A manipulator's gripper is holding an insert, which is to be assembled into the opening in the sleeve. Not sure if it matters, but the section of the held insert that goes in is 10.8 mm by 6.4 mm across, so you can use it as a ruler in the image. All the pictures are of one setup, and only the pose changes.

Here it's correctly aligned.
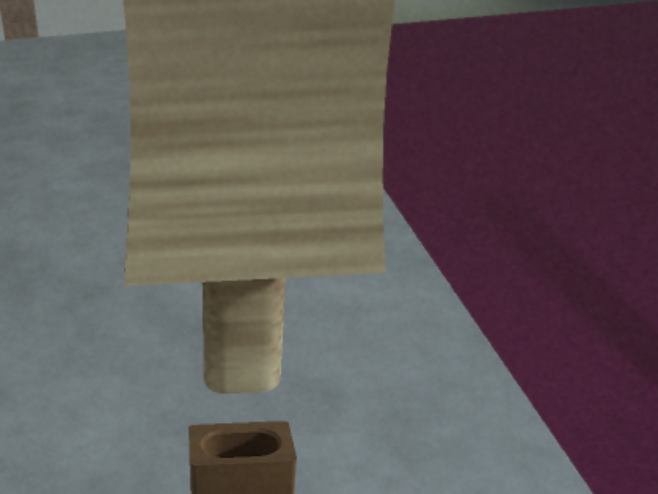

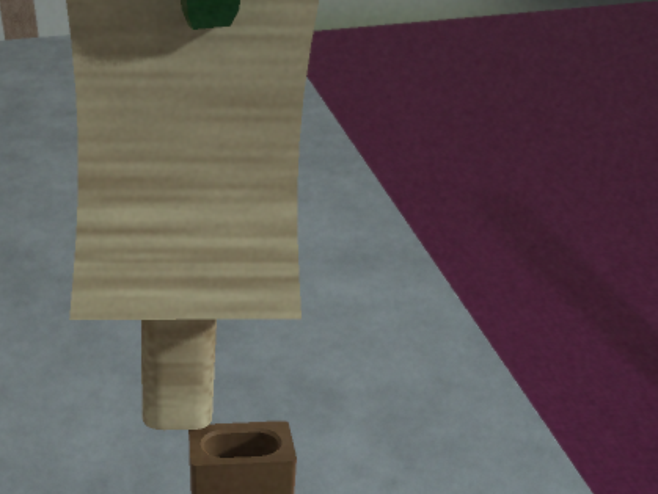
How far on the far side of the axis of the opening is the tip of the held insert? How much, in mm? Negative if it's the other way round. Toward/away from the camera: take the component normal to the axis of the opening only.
5

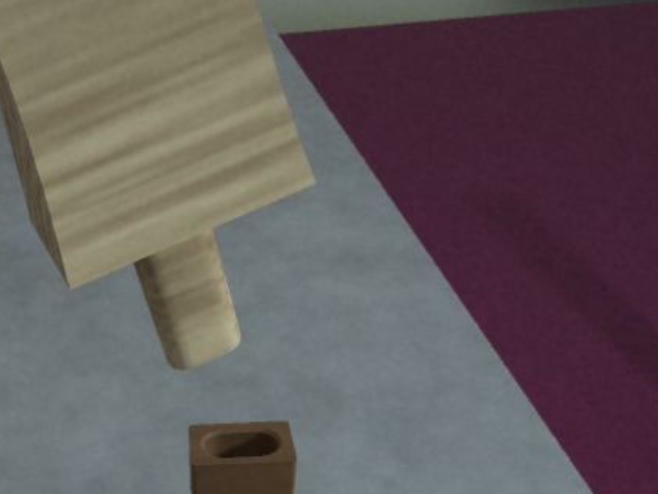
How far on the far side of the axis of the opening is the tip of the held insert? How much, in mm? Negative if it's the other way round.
0

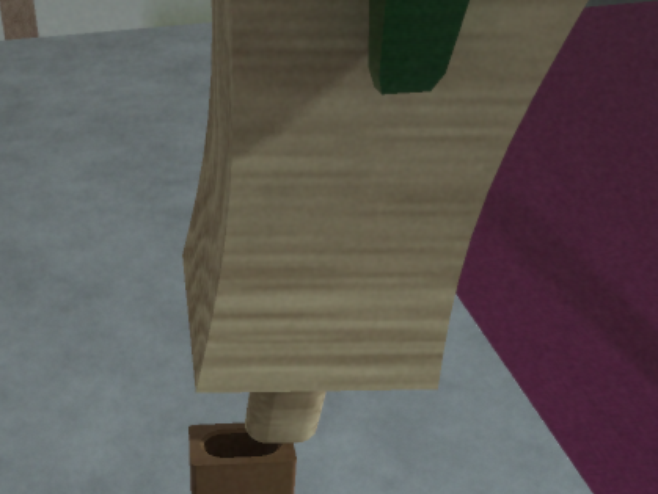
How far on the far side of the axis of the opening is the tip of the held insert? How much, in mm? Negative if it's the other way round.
3

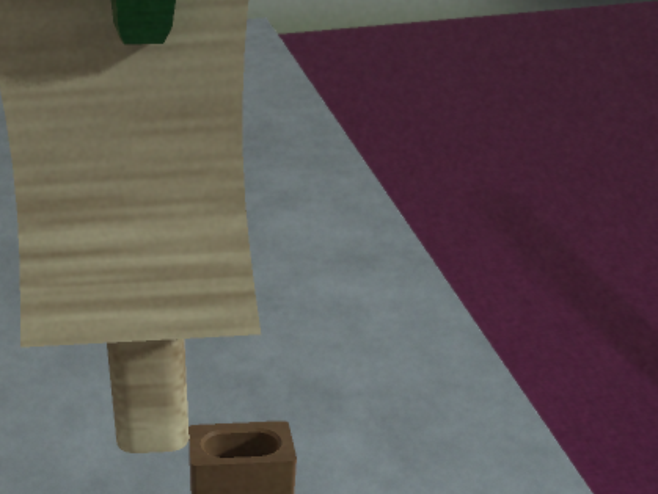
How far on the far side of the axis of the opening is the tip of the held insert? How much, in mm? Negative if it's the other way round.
0

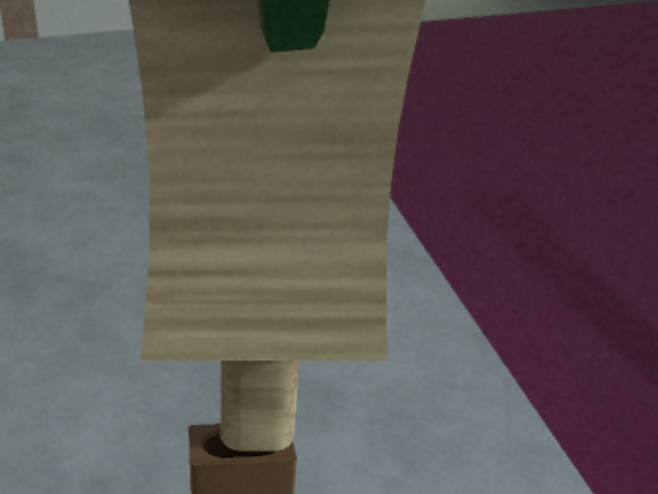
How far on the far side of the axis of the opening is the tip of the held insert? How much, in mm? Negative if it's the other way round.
0

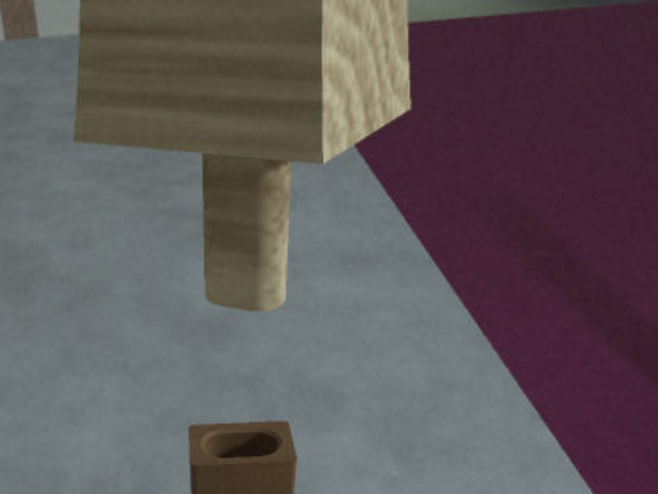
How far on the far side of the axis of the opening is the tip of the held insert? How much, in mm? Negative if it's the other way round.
-2
